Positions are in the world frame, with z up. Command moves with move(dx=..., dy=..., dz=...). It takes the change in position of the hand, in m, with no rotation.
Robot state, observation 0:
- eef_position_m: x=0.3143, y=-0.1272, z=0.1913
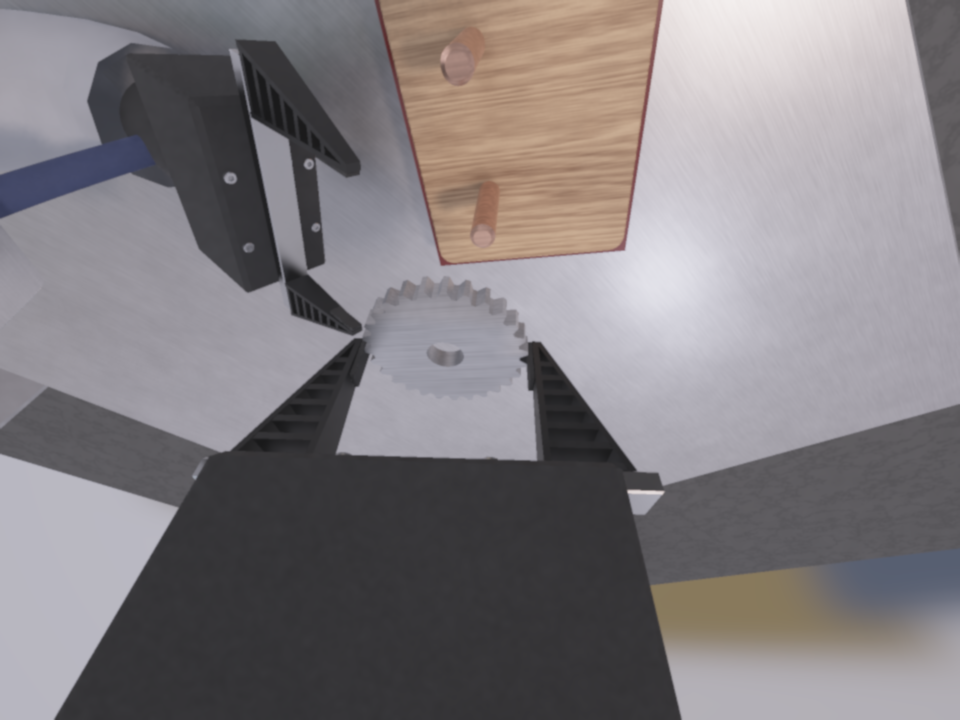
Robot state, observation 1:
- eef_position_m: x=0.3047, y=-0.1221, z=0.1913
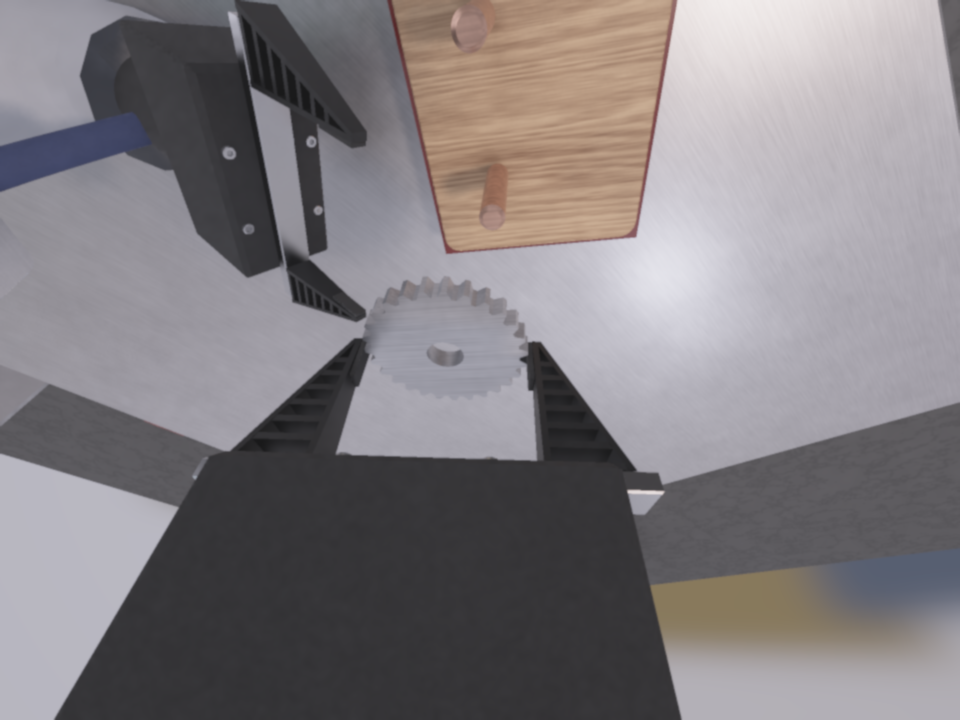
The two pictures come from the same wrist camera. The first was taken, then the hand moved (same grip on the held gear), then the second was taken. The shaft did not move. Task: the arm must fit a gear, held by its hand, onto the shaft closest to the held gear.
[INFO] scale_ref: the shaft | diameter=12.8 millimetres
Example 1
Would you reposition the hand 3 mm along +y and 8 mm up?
move(dx=0.0000, dy=0.0030, dz=0.0080)

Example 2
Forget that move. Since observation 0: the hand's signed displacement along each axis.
x=-0.0096, y=0.0051, z=0.0000
